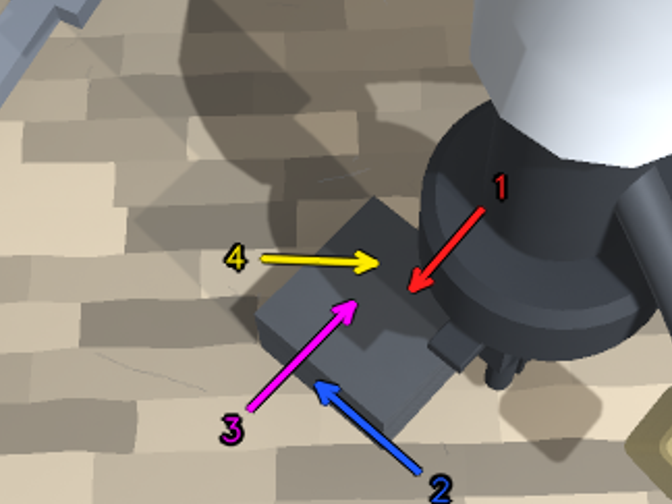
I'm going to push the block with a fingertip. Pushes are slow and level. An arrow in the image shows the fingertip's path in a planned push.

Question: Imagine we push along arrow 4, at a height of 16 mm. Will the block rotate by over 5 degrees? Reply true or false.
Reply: true
